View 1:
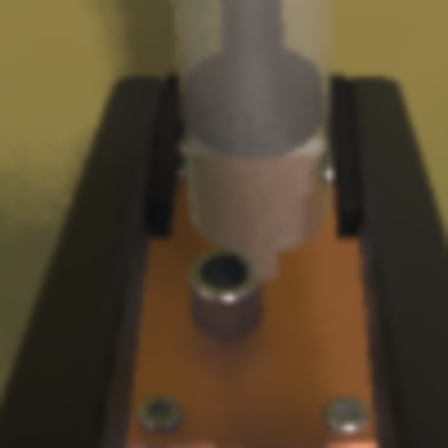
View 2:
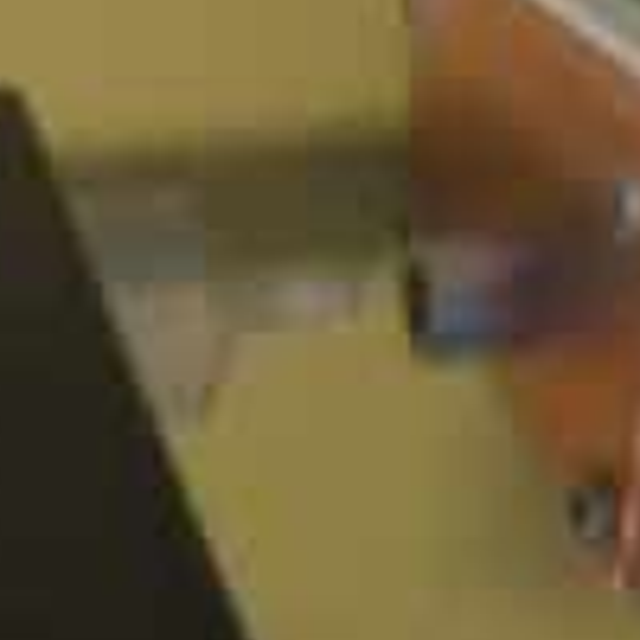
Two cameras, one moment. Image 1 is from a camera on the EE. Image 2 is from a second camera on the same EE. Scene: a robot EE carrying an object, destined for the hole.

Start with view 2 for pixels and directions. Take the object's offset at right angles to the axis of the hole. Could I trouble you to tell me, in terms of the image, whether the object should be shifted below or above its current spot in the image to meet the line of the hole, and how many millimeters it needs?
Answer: Below, 1.7 mm
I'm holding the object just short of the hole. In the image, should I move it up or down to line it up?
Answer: down
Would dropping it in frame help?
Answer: Yes
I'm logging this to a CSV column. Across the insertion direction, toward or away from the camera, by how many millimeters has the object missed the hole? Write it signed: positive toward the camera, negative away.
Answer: 8.6
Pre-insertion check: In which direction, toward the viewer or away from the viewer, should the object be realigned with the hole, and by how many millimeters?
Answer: Away from the viewer, 8.6 mm
